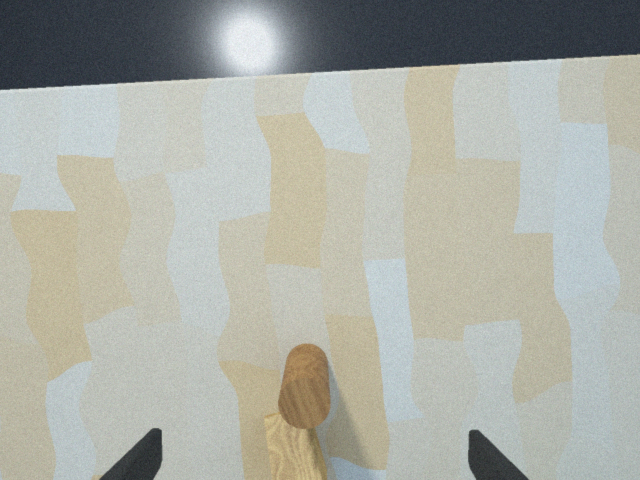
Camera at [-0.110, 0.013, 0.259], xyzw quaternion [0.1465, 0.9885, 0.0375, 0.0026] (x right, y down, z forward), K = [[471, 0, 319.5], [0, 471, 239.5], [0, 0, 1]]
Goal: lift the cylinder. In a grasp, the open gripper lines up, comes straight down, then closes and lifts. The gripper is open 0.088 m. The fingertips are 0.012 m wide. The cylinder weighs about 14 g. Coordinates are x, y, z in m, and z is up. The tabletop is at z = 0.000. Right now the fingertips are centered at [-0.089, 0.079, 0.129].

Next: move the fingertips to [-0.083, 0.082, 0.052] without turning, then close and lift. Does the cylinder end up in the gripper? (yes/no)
no

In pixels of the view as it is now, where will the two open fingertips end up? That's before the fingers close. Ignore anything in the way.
[206, 368] and [401, 369]

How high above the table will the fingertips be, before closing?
0.052 m
